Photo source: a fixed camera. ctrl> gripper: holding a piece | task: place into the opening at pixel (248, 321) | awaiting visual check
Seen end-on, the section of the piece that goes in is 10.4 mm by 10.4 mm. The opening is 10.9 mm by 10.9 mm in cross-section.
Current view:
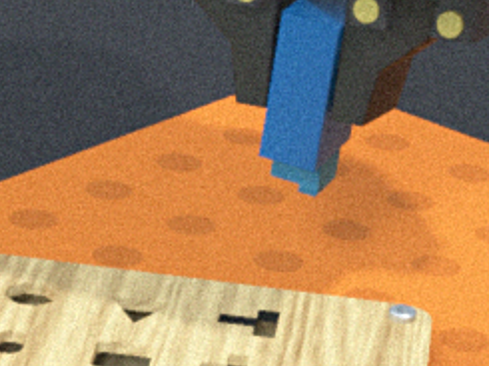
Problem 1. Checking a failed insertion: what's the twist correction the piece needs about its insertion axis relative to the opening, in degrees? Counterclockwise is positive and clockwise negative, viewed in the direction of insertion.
15°

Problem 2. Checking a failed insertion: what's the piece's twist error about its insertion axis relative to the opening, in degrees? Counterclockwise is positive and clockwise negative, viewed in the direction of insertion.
-15°

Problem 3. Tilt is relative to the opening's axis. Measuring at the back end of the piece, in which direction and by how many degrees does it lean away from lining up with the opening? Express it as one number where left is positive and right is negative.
-4°

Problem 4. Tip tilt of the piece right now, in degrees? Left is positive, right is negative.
+4°

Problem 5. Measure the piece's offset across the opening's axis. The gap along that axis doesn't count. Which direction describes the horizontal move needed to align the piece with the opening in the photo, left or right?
Left

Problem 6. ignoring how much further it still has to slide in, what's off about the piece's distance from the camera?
it's too far

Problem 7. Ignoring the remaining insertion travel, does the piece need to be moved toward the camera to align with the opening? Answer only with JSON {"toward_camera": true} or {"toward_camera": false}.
{"toward_camera": true}

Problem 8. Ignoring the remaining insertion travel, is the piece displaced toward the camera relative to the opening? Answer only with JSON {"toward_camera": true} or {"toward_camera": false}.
{"toward_camera": false}
